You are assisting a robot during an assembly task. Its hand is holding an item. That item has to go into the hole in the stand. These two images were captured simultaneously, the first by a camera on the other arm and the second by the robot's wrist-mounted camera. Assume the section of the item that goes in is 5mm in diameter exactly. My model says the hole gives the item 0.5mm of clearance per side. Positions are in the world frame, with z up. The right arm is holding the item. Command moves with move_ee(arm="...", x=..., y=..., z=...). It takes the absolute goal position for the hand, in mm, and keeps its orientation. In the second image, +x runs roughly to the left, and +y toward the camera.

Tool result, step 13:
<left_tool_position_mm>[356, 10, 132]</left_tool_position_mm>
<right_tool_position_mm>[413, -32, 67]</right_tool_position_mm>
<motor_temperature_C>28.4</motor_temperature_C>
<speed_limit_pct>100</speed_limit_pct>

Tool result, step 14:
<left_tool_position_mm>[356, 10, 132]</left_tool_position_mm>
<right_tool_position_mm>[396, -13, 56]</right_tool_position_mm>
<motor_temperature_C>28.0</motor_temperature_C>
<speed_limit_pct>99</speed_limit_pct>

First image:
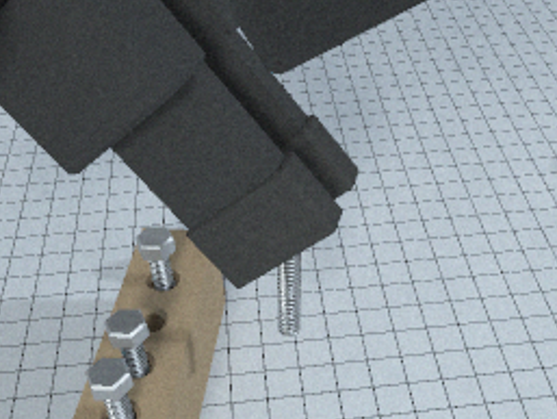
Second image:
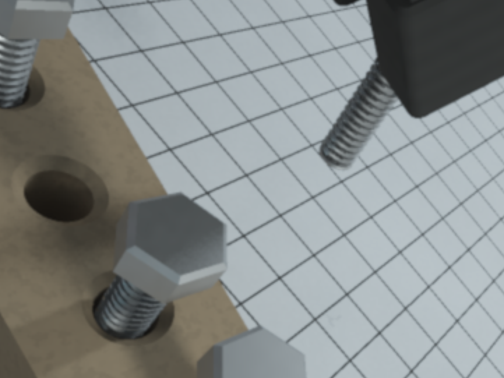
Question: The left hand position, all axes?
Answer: [356, 10, 132]
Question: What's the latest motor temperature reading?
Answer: 28.0 C
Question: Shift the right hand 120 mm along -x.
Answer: move_ee(arm="right", x=276, y=-13, z=56)
